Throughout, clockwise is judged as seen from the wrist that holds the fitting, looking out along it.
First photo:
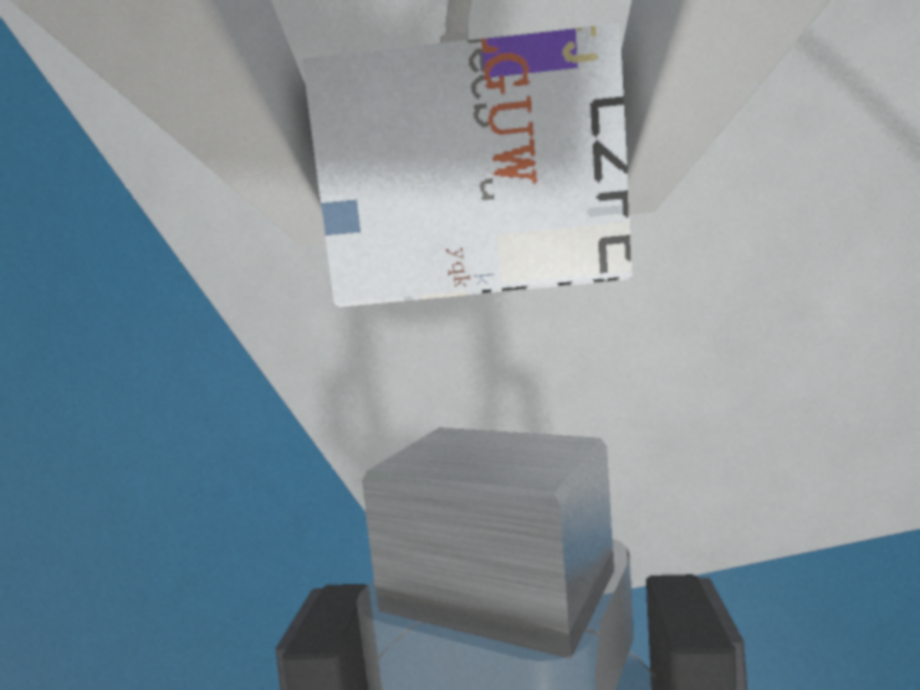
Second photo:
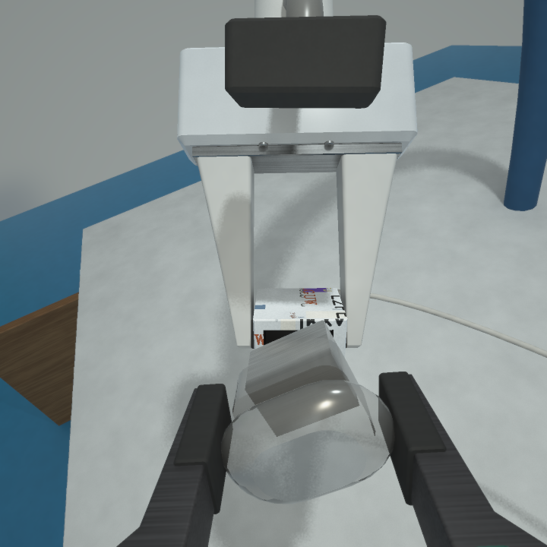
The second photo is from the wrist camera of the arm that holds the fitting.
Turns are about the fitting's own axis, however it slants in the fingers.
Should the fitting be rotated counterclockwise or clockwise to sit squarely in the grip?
Clockwise
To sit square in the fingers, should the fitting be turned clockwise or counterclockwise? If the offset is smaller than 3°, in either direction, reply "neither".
Clockwise
